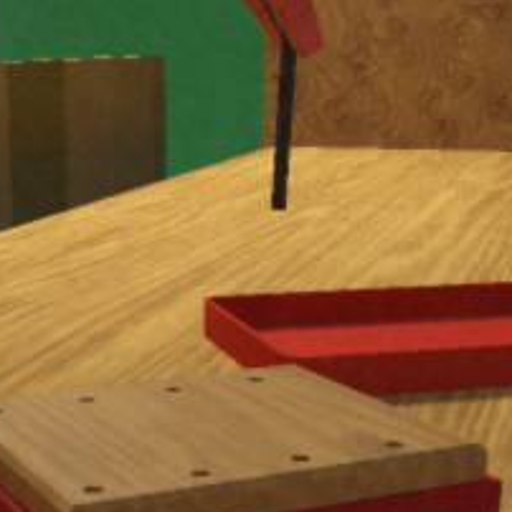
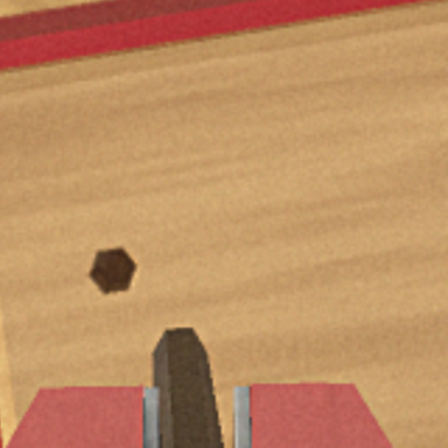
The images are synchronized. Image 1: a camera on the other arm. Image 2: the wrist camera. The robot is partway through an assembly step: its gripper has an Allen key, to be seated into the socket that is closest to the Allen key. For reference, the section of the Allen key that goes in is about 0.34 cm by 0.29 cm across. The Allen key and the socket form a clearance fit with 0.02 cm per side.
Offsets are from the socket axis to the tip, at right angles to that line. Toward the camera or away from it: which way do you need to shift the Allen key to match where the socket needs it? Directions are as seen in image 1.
Away
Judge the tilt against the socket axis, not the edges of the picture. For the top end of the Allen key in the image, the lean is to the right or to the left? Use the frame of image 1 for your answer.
right
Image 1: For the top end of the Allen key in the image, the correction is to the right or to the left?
left
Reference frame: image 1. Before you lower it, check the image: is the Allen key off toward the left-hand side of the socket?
No
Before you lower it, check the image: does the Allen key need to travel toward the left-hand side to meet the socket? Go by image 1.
Yes
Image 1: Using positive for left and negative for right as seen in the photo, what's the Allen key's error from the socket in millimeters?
-4.3 mm
